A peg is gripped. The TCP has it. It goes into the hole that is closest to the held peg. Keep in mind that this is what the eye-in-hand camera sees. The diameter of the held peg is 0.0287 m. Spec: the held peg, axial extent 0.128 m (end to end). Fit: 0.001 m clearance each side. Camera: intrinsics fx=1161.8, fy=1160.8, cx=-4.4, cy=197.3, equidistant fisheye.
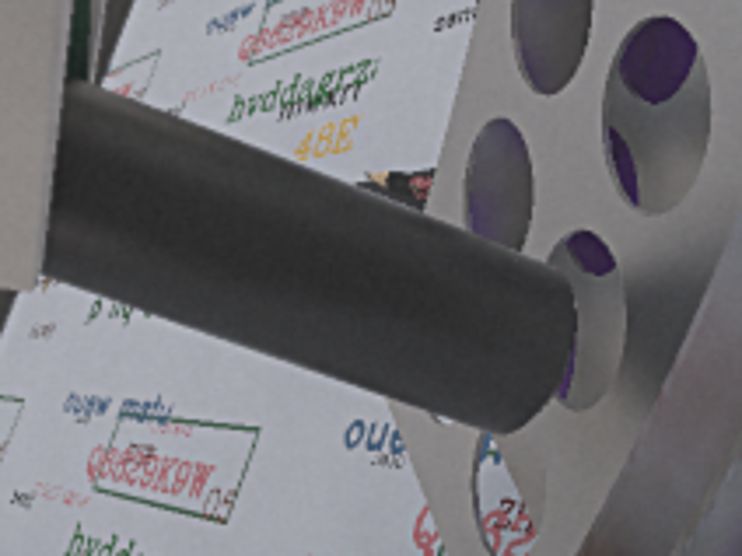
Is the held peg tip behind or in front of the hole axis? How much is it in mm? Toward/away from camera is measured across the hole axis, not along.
in front, 4 mm
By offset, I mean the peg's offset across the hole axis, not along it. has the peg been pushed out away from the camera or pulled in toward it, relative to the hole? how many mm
pulled in toward the camera, 4 mm
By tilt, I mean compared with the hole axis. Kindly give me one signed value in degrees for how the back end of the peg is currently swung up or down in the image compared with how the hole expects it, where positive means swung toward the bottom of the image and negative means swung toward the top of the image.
-18°
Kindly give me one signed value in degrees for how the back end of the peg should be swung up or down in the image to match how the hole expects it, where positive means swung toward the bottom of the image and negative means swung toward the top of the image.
+18°
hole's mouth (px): (577, 320)
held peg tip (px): (531, 353)
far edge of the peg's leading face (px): (494, 351)
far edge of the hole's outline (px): (534, 321)
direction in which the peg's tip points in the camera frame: [0.94, 0.34, 0.05]
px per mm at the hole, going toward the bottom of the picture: 6.0
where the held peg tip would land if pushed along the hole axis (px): (589, 352)
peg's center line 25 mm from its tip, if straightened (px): (392, 354)
